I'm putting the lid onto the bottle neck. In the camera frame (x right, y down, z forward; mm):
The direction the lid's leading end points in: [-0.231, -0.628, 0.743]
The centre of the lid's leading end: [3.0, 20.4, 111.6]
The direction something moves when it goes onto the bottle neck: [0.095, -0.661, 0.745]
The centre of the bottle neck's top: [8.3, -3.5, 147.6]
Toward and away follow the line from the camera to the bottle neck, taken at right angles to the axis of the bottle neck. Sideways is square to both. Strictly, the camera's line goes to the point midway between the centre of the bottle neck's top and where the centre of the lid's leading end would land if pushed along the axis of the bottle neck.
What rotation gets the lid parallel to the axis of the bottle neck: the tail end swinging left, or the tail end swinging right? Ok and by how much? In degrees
left, 19 deg
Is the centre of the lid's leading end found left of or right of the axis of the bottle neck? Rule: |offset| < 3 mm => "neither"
neither
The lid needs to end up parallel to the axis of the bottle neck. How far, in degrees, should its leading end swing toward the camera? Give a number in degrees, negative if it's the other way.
2
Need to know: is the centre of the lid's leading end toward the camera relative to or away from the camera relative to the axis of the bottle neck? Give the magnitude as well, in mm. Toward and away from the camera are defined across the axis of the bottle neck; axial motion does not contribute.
toward, 5.9 mm
